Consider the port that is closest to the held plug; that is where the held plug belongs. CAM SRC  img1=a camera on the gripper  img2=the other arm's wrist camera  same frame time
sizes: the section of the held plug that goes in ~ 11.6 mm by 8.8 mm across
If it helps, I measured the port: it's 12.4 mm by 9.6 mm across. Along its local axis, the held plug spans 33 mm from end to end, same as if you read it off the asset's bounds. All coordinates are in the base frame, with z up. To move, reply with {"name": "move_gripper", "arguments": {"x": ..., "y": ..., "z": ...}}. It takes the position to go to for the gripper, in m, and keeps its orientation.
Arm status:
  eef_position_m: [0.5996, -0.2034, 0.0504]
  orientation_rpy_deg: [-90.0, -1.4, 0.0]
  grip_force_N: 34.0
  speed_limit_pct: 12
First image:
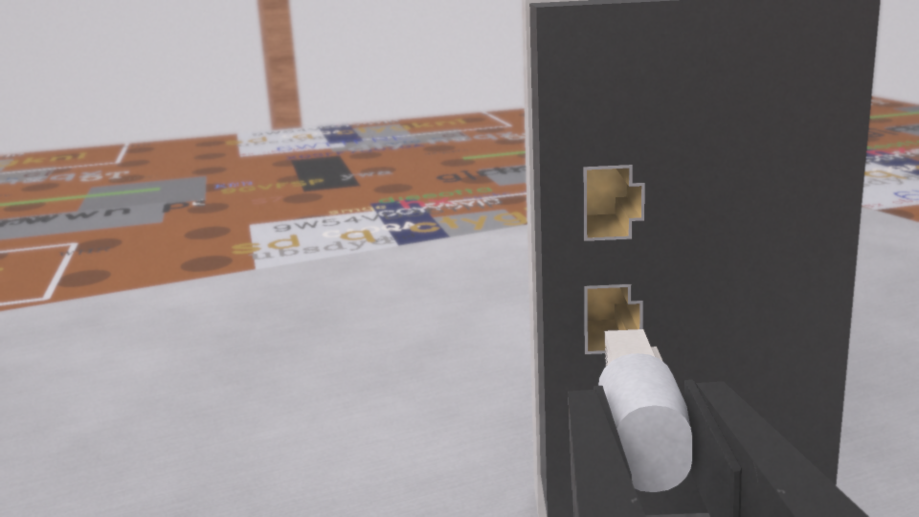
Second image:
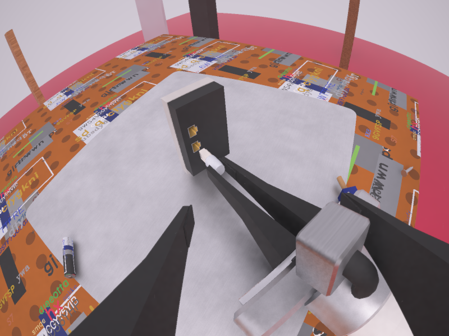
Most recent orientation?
[-90.0, -1.4, 0.0]
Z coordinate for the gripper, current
0.0504 m
